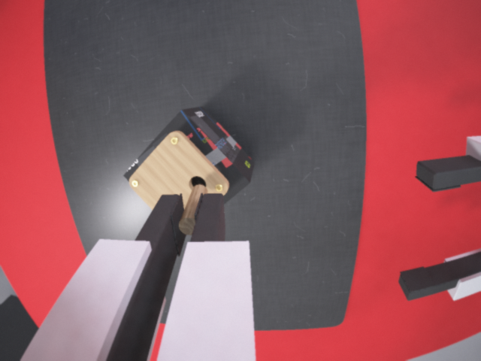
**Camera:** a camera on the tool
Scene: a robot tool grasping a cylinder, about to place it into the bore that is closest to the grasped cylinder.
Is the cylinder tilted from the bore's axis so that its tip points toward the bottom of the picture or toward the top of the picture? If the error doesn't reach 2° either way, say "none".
Up
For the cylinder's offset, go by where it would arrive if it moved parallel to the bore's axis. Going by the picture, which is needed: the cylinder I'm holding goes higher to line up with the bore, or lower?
higher
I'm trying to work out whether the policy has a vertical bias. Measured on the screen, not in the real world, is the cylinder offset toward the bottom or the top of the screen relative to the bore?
Bottom
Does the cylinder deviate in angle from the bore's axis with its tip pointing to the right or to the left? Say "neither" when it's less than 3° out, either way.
Left
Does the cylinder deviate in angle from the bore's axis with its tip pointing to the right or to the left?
Left
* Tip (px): (199,192)
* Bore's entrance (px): (197,184)
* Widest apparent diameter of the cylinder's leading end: 16 px
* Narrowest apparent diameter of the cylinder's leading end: 15 px
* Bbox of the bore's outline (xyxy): [189, 176, 206, 193]
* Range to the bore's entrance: 16.3 cm
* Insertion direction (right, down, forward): [0.11, -0.31, 0.94]
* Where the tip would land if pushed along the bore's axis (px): (202,188)
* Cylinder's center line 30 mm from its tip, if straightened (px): (184,213)
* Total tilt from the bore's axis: 8°
